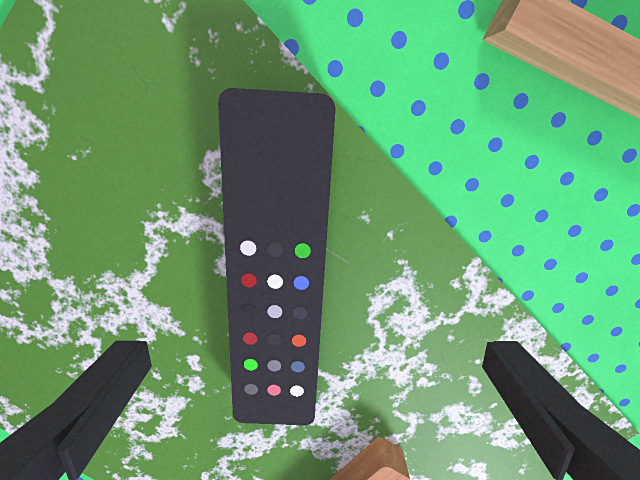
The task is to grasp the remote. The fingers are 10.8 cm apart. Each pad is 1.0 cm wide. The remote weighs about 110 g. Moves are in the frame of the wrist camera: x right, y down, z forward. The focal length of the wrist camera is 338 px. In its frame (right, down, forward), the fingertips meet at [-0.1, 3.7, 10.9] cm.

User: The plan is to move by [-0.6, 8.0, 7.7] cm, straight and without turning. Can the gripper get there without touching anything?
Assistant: Yes.

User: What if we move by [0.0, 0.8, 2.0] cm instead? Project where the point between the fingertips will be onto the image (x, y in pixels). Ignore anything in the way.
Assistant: [317, 357]

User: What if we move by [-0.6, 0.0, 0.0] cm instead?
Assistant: [299, 353]

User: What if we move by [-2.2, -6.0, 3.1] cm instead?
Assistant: [266, 184]

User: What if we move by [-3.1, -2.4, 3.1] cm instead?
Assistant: [244, 269]
